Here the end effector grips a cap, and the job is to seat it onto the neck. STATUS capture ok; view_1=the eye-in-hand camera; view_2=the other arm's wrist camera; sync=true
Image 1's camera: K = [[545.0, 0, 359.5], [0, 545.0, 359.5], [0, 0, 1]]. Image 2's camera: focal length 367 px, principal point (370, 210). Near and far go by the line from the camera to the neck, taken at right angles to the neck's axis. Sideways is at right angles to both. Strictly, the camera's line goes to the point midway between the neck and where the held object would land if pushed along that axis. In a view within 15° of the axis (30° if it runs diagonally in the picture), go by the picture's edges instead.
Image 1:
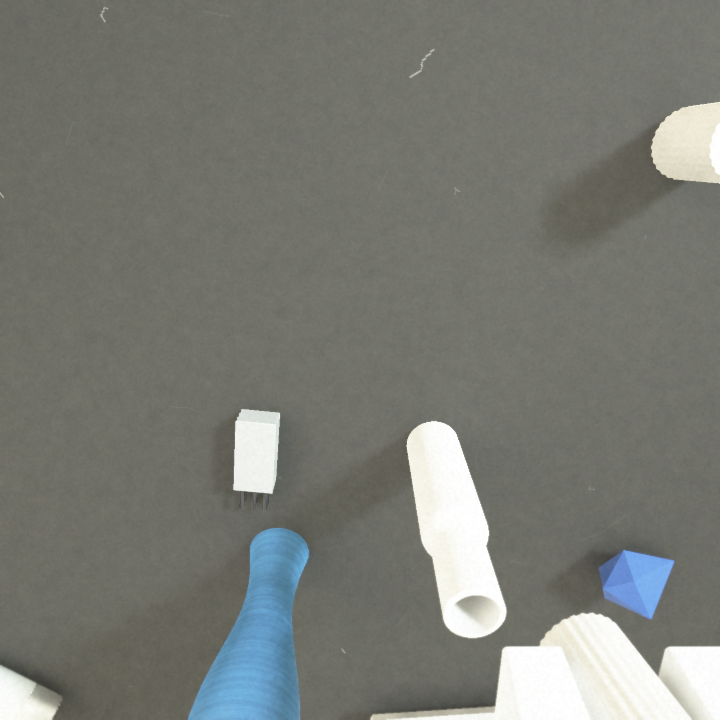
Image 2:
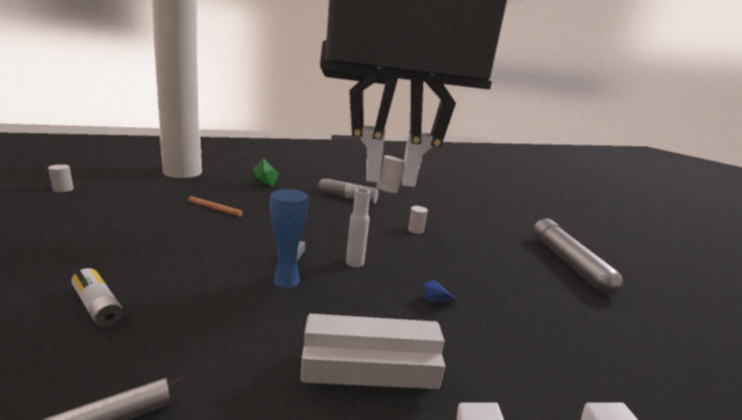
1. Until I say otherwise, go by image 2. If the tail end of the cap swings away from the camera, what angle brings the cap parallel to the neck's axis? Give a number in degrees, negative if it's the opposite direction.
-5
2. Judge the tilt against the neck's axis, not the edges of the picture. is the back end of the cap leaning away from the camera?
yes
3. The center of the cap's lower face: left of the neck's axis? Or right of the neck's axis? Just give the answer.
Right
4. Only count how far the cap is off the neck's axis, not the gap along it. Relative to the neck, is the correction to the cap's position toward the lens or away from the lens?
Away from the lens
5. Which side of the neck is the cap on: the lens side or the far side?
the lens side
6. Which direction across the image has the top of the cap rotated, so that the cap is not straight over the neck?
Right
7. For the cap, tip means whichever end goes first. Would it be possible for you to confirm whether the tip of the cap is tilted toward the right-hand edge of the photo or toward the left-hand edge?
It is tilted toward the left-hand edge.
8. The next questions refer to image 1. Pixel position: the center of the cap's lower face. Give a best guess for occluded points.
(579, 651)
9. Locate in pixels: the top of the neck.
(474, 614)
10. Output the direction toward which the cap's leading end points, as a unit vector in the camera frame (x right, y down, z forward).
[-0.13, -0.27, 0.95]
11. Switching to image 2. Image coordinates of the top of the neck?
(362, 190)
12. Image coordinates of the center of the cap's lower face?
(386, 189)
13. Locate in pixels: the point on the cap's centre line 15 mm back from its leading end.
(391, 170)
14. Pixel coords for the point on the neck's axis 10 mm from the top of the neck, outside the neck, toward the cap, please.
(364, 178)
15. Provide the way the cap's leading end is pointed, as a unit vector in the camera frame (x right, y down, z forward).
[-0.25, 0.93, 0.28]
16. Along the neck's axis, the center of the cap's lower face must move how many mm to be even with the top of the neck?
5 mm
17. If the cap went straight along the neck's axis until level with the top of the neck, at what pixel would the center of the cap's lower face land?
(386, 195)
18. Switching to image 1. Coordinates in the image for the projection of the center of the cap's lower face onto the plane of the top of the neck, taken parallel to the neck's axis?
(569, 629)
